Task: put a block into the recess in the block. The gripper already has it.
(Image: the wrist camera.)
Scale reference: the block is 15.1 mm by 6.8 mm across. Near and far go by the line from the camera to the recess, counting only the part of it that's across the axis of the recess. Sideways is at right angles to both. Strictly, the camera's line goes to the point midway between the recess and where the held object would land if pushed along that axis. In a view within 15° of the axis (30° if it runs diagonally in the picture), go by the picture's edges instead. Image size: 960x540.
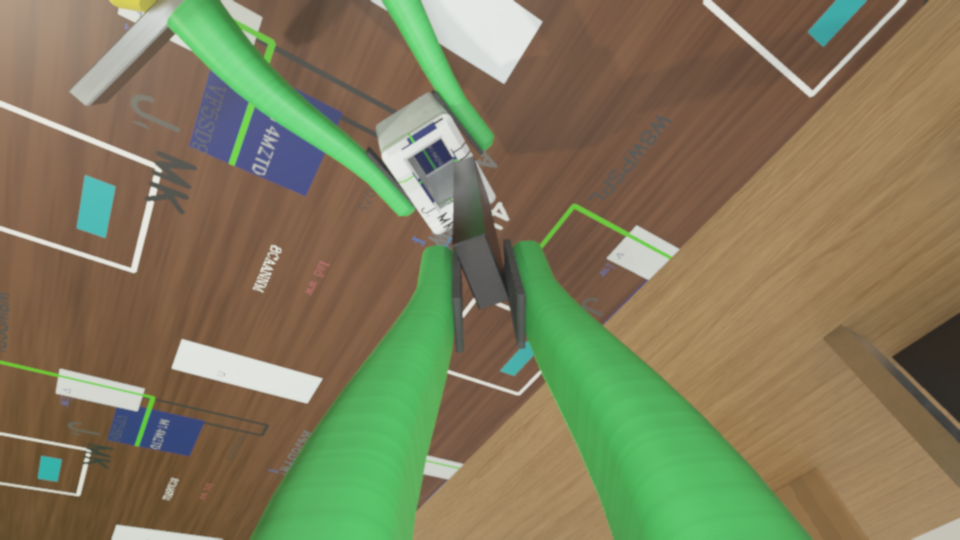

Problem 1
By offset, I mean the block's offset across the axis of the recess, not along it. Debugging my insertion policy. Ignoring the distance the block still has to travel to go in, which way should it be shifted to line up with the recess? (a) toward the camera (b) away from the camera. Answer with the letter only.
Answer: a
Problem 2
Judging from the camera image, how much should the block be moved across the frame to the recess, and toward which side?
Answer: 8 mm toward the left
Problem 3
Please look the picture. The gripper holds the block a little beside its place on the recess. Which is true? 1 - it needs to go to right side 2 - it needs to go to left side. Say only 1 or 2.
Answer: 2
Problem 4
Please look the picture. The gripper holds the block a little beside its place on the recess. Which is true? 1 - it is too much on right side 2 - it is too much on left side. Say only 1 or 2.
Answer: 1
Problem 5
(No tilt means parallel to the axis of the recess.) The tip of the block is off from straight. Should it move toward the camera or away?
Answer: toward
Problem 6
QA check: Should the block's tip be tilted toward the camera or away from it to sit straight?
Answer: The tip should be tilted 12° toward the camera.
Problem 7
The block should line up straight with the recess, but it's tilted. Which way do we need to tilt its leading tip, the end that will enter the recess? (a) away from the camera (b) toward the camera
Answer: b
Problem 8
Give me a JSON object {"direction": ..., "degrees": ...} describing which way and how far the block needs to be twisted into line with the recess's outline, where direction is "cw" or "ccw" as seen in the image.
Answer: {"direction": "ccw", "degrees": 9}
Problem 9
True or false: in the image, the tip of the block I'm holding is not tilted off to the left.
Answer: True
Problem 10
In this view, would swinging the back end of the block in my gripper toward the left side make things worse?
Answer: Yes
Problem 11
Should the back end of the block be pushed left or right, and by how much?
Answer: Right, 7°
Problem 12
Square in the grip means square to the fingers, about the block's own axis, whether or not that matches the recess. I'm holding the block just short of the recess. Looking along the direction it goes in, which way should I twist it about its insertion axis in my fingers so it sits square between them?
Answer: Clockwise
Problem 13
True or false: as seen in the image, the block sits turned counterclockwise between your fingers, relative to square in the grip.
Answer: True
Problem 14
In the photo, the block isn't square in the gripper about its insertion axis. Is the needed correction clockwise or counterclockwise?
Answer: Clockwise
